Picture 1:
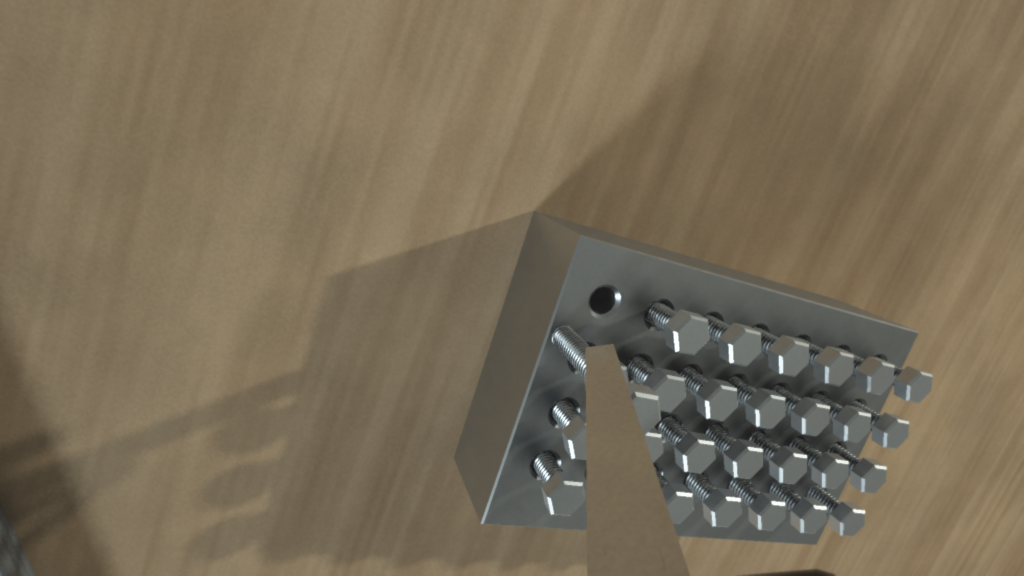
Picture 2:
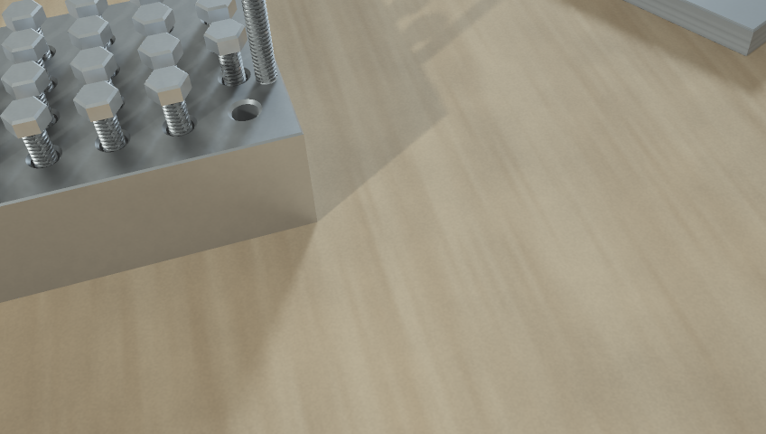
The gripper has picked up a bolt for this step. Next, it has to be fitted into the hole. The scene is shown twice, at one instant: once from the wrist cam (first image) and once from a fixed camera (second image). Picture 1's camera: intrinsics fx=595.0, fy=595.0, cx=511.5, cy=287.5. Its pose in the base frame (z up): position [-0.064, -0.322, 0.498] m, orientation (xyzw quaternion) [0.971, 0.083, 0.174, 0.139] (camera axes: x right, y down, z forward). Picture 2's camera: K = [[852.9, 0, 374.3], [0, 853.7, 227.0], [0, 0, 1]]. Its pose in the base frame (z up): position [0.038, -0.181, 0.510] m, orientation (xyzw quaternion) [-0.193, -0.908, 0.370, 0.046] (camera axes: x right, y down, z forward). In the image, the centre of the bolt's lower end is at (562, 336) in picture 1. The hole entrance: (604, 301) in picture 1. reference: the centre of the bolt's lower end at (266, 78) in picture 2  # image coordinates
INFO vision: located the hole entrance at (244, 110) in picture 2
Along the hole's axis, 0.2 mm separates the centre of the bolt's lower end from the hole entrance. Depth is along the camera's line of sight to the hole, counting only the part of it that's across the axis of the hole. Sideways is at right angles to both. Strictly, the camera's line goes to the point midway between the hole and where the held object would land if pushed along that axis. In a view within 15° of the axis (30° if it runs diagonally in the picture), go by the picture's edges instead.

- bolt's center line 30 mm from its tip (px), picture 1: (618, 395)
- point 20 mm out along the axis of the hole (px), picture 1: (646, 331)
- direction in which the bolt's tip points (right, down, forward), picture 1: [-0.29, -0.32, 0.90]
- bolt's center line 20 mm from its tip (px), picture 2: (255, 11)
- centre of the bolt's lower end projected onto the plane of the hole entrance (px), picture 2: (266, 79)
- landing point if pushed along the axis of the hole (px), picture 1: (562, 335)
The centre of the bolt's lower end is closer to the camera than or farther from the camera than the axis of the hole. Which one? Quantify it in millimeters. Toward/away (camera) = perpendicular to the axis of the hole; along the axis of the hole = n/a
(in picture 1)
closer, 3 mm
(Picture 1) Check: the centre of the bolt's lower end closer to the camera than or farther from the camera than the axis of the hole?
closer
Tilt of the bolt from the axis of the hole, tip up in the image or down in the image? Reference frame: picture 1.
up
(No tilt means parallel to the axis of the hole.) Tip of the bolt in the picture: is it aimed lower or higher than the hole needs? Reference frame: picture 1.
higher
